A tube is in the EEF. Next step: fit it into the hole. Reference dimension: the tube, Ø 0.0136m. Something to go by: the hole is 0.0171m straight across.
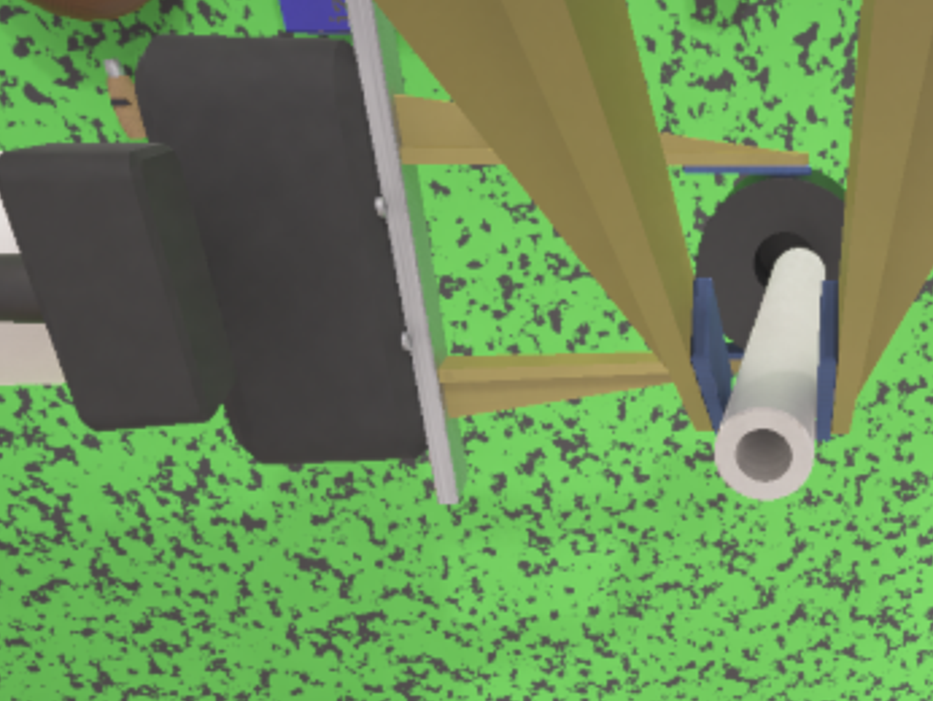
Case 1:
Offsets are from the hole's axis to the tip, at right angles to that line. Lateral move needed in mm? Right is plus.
-4.1 mm
